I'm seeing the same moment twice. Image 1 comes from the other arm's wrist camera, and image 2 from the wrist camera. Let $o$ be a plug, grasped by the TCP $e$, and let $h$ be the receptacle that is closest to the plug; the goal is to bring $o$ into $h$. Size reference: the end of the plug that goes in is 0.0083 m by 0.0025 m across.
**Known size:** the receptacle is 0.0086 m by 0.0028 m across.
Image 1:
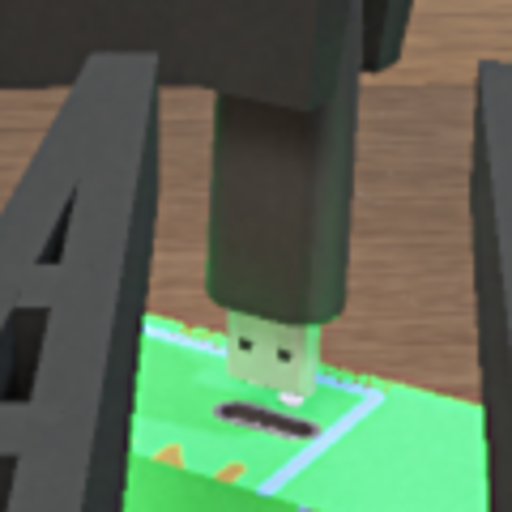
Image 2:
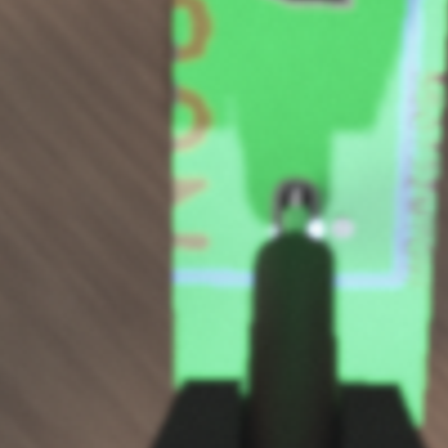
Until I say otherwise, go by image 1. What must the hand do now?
It's lined up and straight, so push it straight in.
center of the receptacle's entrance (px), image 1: [267, 420]
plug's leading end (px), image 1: [270, 382]
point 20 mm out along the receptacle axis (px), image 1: [280, 192]
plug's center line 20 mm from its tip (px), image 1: [283, 152]
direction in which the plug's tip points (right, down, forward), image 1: [-0.06, 0.99, 0.14]
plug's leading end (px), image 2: [295, 245]
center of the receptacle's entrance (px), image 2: [295, 225]
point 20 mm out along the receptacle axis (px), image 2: [292, 352]
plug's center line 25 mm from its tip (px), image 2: [290, 416]
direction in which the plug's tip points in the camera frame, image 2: [-0.02, -0.45, 0.89]
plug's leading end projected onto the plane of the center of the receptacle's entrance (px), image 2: [296, 225]
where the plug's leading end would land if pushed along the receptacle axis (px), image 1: [267, 421]
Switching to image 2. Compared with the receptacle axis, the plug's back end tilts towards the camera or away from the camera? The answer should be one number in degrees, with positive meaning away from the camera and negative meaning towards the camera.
0
